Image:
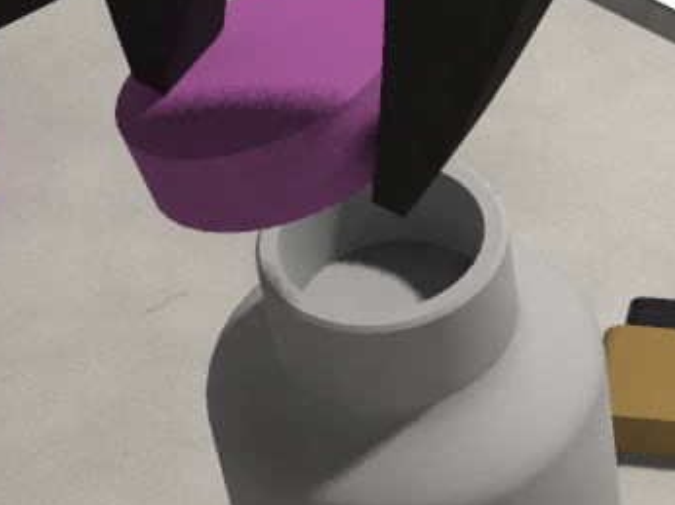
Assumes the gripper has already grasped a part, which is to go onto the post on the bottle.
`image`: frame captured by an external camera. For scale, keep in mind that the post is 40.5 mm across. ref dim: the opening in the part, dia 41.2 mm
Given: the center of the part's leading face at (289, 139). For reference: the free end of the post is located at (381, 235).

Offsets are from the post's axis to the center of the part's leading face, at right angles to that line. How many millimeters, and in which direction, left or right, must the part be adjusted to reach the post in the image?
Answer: 10.9 mm, right

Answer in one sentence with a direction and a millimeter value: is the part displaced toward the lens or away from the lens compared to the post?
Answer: It is displaced 11.3 mm toward the lens.

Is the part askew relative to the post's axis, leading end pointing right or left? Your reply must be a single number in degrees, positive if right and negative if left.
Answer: 11

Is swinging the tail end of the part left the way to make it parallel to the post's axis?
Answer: No

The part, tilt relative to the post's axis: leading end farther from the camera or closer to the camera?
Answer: Closer

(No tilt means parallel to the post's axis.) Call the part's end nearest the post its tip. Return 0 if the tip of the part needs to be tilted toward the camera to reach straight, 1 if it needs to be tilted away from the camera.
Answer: 1
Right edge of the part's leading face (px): (428, 89)
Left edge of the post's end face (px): (260, 258)
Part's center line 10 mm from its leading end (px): (265, 86)
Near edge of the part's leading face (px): (298, 221)
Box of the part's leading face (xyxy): [151, 51, 428, 234]
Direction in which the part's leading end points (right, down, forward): [0.27, 0.76, 0.60]
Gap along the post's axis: 34.6 mm
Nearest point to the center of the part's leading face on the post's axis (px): (352, 76)
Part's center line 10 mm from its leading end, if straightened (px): (279, 90)
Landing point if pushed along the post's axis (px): (322, 298)
